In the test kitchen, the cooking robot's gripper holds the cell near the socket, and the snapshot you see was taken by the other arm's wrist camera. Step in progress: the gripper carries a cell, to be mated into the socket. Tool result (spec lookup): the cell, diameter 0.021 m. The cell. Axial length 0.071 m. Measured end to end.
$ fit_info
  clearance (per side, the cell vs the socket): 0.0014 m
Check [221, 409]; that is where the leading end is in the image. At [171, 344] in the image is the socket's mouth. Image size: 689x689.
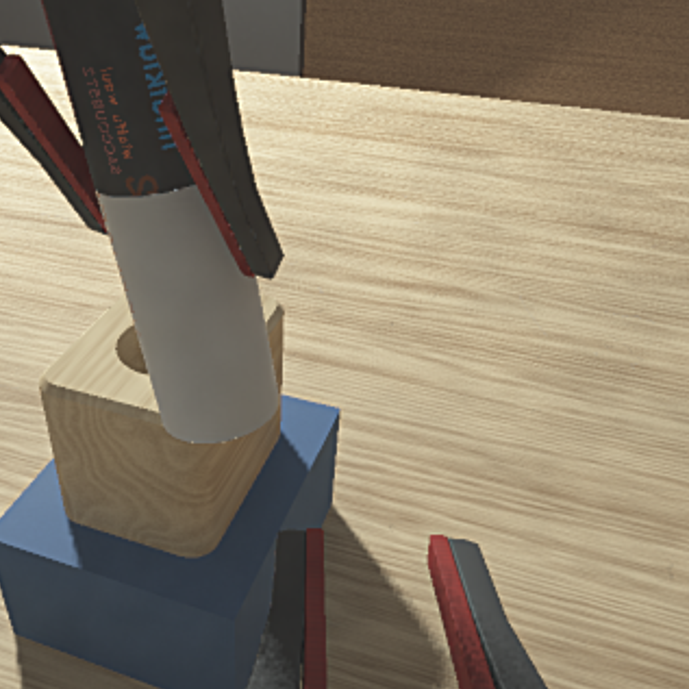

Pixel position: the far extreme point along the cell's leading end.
[218, 378]

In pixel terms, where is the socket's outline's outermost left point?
[115, 346]

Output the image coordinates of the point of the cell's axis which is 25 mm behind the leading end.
[190, 280]

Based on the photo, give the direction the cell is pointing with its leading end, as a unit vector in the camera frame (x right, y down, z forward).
[0.18, 0.82, 0.54]

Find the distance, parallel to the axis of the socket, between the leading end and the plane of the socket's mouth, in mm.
7.7 mm

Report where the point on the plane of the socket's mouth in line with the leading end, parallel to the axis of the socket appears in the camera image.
[221, 442]

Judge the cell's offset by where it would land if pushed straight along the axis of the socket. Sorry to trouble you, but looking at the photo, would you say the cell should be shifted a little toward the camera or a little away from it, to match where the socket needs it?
away

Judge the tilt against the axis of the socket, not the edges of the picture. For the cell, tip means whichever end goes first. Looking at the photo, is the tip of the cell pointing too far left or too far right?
It's pointing too far right.

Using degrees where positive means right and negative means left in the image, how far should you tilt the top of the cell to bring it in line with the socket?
10°

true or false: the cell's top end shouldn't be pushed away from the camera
true
